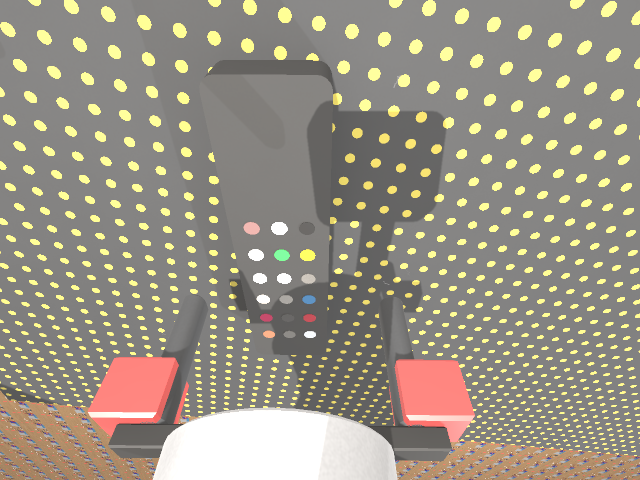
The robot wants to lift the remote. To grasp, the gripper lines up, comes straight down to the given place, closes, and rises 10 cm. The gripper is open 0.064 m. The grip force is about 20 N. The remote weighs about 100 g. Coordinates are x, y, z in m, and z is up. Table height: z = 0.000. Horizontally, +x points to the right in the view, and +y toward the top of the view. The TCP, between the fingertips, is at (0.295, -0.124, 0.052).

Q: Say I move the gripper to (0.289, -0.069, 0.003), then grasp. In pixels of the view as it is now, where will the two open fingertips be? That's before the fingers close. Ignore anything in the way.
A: (194, 107) and (363, 108)

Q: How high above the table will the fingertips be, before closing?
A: 0.003 m

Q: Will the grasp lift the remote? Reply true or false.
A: true

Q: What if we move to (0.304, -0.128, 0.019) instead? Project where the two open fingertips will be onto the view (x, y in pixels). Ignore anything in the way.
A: (248, 251) and (389, 252)

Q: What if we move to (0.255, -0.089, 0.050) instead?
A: (58, 225) and (263, 227)

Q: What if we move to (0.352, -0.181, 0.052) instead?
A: (351, 379) and (483, 380)

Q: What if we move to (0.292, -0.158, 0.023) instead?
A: (232, 299) and (359, 300)

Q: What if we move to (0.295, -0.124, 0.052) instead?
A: (209, 303) and (379, 305)

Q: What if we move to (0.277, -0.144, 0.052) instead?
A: (175, 334) and (329, 336)

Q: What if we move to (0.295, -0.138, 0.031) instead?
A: (226, 285) and (369, 286)
